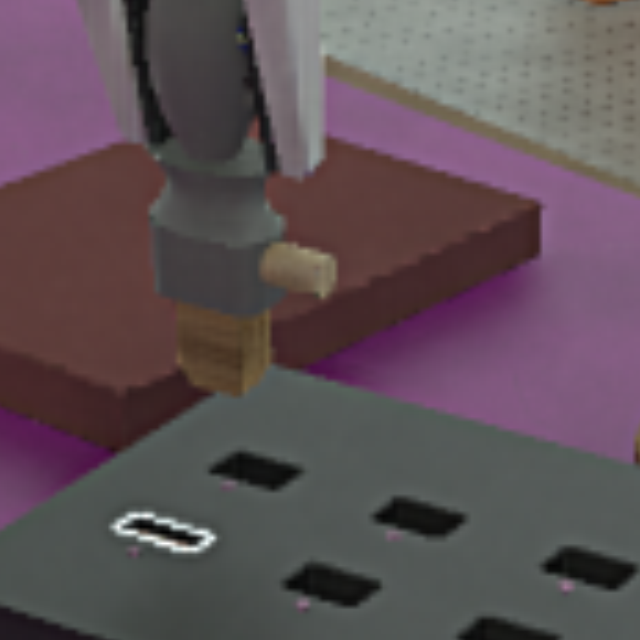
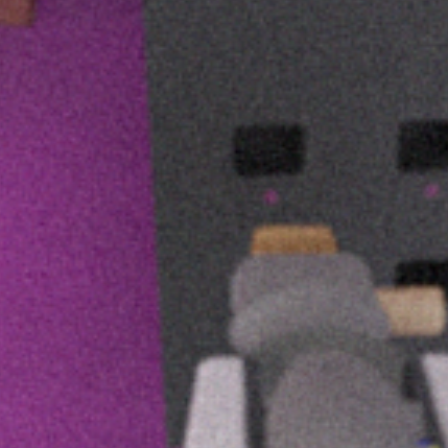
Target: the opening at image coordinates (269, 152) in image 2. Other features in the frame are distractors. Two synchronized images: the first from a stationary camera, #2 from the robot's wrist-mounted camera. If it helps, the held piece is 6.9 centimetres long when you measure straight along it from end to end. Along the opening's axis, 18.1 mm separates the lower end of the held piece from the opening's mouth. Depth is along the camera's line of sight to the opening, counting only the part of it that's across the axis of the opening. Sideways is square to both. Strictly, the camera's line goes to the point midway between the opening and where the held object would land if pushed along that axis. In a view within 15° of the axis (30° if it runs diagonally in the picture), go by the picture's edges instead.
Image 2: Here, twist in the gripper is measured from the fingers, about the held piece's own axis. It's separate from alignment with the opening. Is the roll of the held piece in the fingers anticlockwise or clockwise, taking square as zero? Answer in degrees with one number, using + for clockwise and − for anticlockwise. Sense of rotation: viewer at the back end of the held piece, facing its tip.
0.2

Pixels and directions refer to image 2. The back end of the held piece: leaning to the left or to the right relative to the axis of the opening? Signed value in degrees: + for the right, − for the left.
-3.3

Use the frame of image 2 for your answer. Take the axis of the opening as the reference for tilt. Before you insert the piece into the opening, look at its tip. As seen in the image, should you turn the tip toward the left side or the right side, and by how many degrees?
The left side, 3.3 degrees

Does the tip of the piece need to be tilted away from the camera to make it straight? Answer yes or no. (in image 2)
yes

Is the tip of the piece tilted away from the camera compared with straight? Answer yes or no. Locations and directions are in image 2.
no

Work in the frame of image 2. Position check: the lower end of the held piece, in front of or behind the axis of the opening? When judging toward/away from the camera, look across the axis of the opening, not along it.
behind

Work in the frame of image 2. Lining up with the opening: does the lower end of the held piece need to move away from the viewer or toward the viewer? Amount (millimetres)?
10 mm toward
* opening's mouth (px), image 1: (256, 469)
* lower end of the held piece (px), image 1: (226, 381)
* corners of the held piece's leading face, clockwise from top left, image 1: (190, 384), (214, 365), (262, 379), (238, 398)
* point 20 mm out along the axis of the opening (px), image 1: (260, 344)
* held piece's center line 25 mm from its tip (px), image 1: (217, 225)
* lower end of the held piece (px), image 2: (289, 244)
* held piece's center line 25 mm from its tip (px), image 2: (310, 326)
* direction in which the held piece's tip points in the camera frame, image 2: [0.01, -0.47, 0.88]
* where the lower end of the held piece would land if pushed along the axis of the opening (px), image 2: (275, 211)
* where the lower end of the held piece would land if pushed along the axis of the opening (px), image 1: (223, 496)

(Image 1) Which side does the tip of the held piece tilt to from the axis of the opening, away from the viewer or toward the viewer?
away
